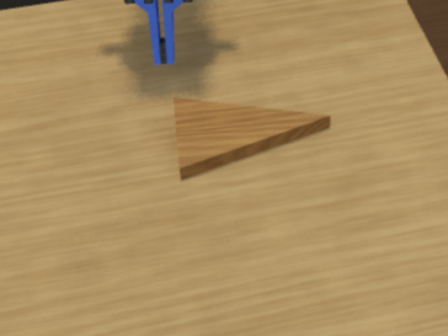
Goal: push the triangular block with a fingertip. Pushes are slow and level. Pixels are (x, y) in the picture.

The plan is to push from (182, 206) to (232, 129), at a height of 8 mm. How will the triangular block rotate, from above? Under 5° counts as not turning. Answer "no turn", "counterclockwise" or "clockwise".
clockwise
